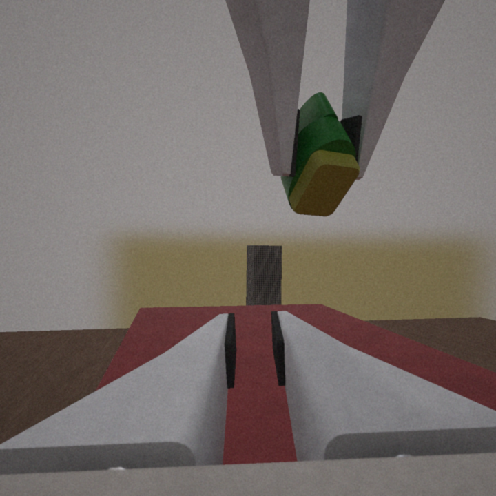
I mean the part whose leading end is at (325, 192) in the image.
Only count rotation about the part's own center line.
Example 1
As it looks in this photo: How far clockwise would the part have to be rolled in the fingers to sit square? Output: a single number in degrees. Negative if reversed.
-5
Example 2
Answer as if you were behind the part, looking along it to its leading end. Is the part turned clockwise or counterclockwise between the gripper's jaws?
Counterclockwise
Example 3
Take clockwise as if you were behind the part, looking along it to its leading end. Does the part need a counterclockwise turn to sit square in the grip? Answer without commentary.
No
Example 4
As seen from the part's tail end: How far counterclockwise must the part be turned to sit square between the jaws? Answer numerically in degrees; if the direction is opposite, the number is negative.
-5
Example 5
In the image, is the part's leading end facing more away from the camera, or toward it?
Toward
